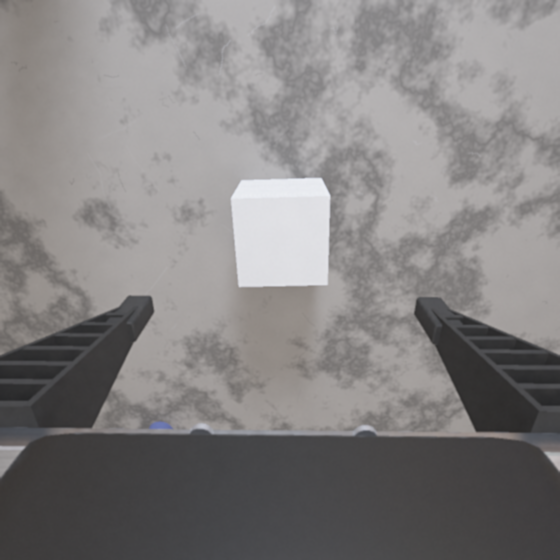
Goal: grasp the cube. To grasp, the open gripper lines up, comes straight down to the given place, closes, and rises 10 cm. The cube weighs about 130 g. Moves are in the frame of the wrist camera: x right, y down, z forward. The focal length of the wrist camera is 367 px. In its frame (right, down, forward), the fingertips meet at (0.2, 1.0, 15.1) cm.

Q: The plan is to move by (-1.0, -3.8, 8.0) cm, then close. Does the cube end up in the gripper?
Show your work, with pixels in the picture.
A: Open fingertips: (182, 236) and (352, 236)
Their height above the table: 2.6 cm
Way in: clear.
The fingers overlap it by 2.6 cm from their tips.
Width at the pads: 5.1 cm
Once gripped, the pads press on it head-on.
Weight: about 130 g
Center of mass: (282, 229), 0.5 cm horizontally from the middle of where it's gripped
The pads can hold that.
Answer: Yes.

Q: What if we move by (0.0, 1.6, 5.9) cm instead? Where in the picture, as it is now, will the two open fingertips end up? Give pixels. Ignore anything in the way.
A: (189, 324) and (376, 326)

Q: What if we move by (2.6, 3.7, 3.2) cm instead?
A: (228, 374) and (443, 376)

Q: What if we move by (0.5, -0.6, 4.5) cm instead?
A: (191, 287) and (392, 288)

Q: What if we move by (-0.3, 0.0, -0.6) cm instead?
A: (141, 305) and (412, 307)

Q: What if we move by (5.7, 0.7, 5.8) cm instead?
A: (289, 310) and (478, 311)

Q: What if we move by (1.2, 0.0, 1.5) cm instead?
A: (192, 301) and (430, 302)

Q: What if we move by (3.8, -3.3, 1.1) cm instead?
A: (249, 227) and (493, 228)

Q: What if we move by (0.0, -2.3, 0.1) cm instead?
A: (154, 247) and (413, 249)
